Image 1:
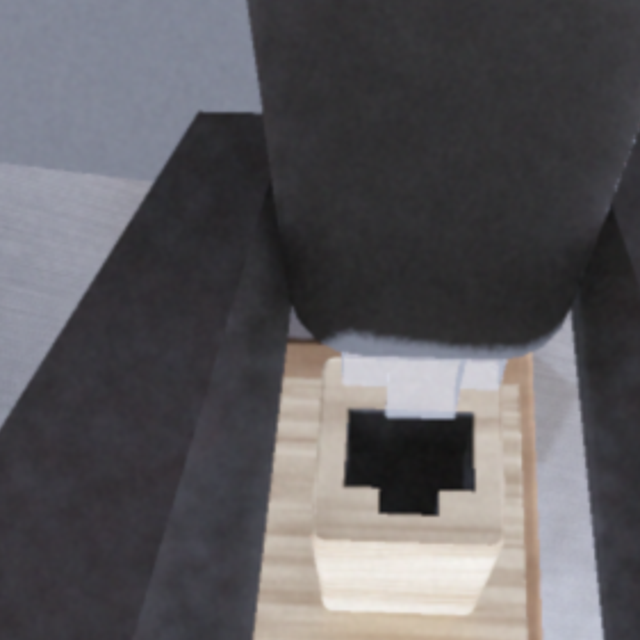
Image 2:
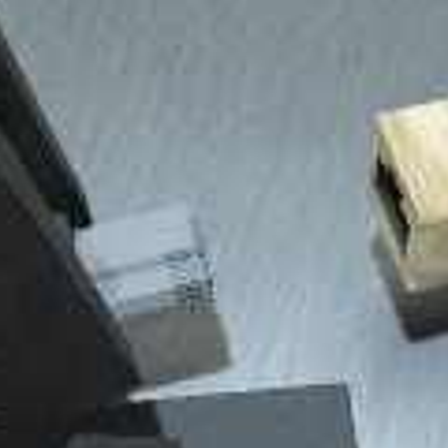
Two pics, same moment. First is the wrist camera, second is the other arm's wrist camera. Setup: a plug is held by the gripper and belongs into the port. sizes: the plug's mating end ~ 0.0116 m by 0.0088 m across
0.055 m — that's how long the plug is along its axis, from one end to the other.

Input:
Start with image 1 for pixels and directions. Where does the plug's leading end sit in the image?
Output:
(421, 345)
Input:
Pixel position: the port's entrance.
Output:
(410, 449)
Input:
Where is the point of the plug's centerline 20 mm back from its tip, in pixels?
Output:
(434, 229)
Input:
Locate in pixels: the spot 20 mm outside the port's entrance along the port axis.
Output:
(418, 377)
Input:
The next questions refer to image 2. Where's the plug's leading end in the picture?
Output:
(200, 255)
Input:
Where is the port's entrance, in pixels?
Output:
(391, 205)
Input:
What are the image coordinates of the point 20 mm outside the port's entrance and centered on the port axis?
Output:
(238, 242)
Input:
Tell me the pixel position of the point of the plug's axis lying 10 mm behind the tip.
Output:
(122, 274)
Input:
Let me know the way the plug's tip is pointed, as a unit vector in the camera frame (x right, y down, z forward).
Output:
[0.95, -0.24, 0.19]
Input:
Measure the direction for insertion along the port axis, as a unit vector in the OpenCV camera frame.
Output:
[0.95, -0.24, 0.19]
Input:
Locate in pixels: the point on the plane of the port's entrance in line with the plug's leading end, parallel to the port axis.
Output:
(390, 209)
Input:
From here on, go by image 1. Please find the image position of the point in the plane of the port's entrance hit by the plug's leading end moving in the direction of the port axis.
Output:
(410, 439)
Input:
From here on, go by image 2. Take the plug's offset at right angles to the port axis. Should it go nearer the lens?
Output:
Yes
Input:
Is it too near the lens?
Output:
No
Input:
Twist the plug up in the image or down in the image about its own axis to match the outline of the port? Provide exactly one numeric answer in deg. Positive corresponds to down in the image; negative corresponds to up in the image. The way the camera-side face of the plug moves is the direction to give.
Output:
0
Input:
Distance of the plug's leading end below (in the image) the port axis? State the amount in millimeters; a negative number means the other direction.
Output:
0
